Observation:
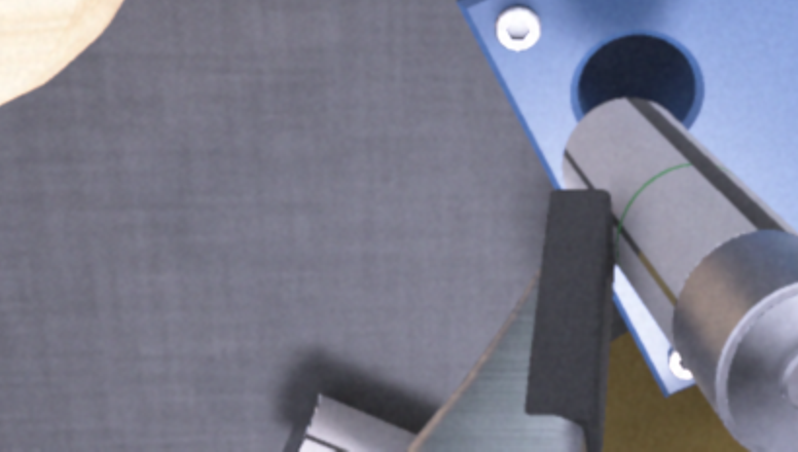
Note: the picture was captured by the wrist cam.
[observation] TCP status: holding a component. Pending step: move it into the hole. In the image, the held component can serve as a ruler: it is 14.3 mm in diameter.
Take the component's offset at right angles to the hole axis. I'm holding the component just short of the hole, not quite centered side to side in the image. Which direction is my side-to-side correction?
Rightward.
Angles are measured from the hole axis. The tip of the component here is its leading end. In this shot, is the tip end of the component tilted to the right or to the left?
It's tilted to the left.
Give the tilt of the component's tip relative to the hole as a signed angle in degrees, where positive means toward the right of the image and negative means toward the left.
-13°
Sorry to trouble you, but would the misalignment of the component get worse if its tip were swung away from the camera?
Yes
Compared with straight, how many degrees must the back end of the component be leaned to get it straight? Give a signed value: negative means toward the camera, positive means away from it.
+5°
